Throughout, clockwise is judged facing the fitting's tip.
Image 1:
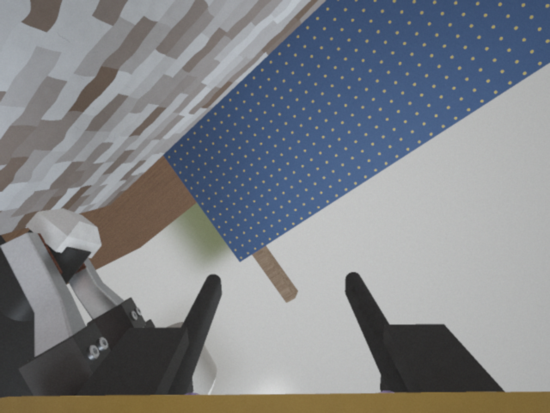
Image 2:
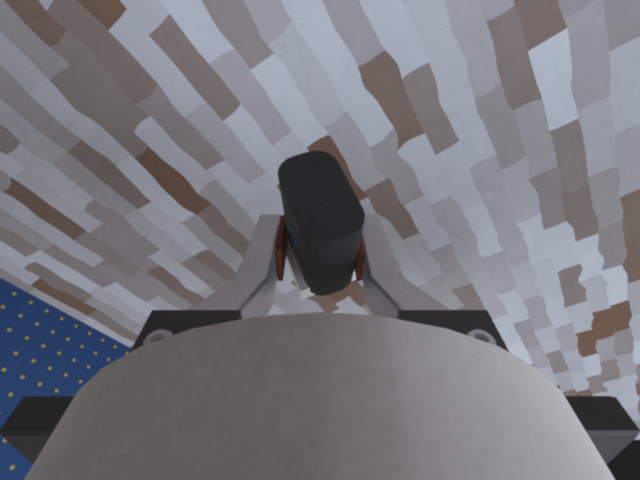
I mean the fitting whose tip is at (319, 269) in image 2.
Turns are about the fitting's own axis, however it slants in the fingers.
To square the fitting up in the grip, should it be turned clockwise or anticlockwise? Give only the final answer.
anticlockwise
